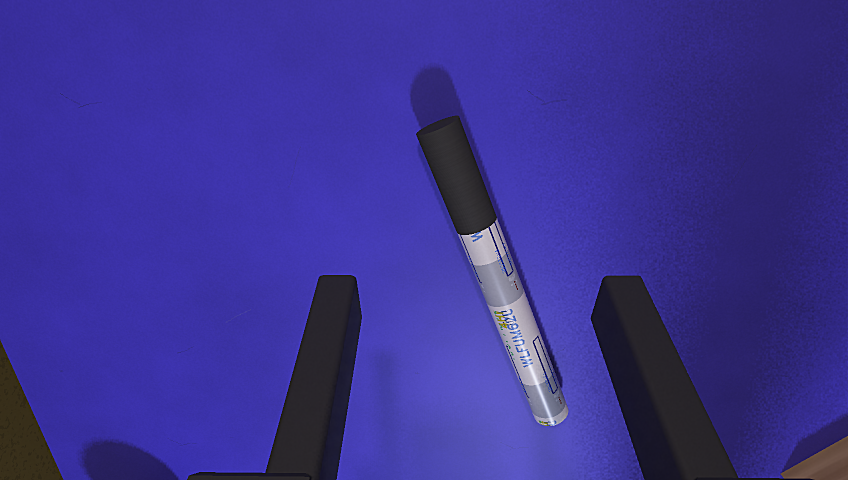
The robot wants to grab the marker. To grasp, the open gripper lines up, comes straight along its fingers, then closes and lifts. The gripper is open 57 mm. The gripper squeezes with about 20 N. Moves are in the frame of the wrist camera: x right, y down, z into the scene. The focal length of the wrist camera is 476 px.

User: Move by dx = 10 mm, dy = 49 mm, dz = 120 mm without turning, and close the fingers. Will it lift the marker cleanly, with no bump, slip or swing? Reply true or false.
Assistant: false
